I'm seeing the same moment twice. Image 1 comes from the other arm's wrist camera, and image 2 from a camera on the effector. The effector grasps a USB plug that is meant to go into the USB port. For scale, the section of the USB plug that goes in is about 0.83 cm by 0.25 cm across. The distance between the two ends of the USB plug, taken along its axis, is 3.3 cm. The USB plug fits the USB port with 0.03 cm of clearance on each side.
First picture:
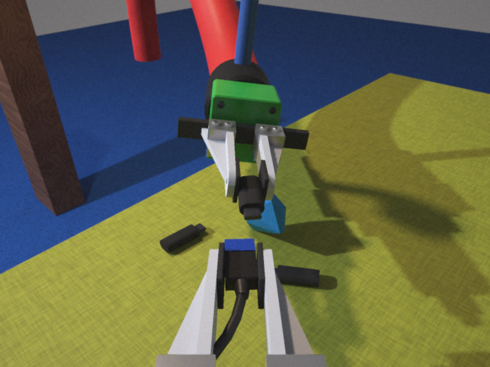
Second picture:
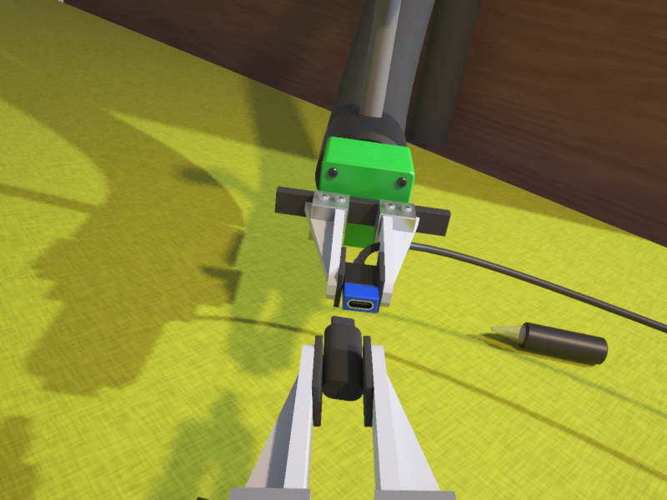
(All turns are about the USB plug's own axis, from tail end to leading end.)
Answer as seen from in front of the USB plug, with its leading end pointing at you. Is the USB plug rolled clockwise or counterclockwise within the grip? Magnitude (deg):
10.8 degrees counterclockwise

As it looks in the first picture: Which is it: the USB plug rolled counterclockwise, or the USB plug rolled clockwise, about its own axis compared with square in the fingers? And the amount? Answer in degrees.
10.8 degrees counterclockwise

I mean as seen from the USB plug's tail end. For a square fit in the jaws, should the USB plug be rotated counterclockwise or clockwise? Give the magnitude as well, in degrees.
10.8 degrees counterclockwise
